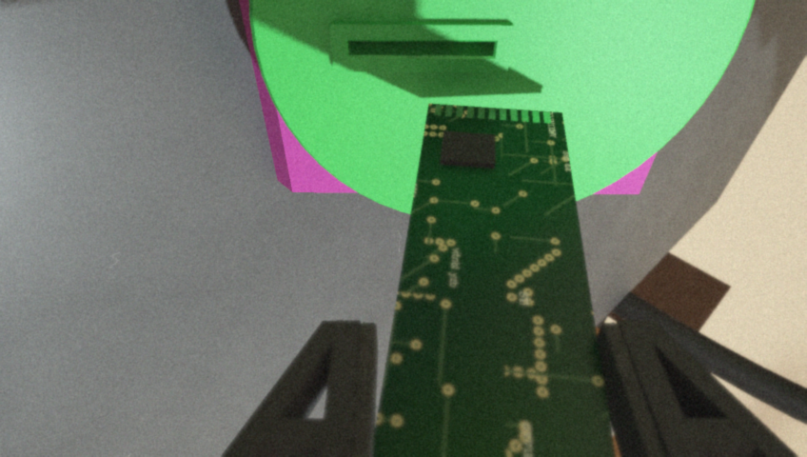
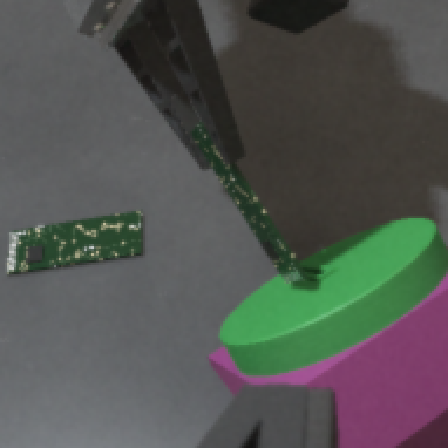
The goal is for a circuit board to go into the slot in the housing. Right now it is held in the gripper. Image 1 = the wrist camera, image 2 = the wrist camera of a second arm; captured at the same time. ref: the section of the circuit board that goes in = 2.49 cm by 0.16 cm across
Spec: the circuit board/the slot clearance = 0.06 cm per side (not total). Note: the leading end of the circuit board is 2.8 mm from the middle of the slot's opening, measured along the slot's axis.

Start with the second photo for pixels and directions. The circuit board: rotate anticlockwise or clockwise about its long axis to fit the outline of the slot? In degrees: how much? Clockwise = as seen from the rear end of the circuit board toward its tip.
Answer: 0.4 degrees clockwise

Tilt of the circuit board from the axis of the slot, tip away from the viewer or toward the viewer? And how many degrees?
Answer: 6.2 degrees toward

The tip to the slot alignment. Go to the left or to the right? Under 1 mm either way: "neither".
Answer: right

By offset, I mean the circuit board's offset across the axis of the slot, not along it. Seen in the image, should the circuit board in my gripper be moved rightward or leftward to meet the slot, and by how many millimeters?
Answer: Rightward, 6.5 mm

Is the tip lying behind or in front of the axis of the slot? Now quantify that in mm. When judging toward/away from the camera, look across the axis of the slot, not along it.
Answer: 16.4 mm in front

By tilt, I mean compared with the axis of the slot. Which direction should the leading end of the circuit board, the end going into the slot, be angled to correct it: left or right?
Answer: left

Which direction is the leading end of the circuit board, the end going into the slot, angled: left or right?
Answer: right
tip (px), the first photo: [494, 110]
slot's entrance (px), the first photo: [421, 49]
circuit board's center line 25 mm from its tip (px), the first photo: [493, 201]
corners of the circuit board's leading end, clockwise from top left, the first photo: [428, 102], [562, 111], [560, 119], [428, 109]
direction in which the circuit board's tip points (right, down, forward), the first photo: [0.13, -0.72, 0.68]
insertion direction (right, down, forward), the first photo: [0.00, -0.70, 0.71]
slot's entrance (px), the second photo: [311, 270]
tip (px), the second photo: [297, 281]
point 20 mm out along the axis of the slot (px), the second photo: [286, 224]
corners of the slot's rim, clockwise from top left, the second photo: [296, 270], [302, 266], [327, 270], [321, 274]
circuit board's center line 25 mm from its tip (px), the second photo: [259, 222]
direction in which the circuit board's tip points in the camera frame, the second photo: [0.53, 0.84, 0.13]
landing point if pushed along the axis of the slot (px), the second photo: [300, 287]
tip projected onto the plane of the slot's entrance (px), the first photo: [492, 103]

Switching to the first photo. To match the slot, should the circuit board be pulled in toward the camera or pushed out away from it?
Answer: Pulled in

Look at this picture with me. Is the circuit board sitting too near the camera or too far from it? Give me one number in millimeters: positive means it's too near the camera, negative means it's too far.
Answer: -13.6 mm

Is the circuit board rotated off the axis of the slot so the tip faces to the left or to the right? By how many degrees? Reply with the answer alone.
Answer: 7.6 degrees right

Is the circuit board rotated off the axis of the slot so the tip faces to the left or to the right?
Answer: right
